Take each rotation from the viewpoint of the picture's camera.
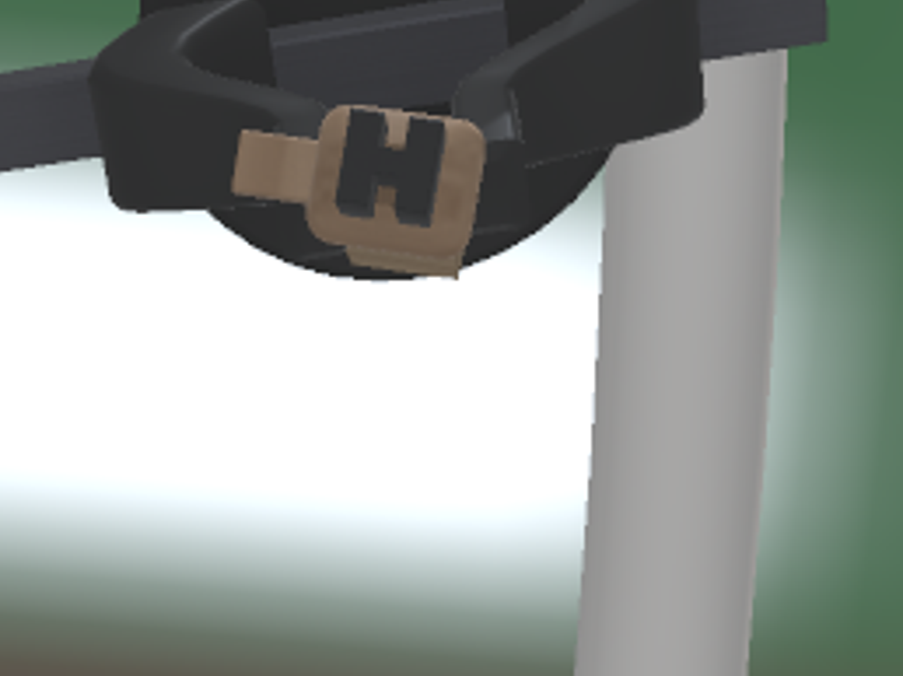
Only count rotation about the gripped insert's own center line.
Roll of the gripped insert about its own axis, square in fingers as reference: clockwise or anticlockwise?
clockwise
